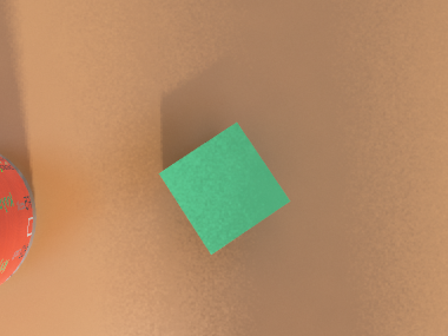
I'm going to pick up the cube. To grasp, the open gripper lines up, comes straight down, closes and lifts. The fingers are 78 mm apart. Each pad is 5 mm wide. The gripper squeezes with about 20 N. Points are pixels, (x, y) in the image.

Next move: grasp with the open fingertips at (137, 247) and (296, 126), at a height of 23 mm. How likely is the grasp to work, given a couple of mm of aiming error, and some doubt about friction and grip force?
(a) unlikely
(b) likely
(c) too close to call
b
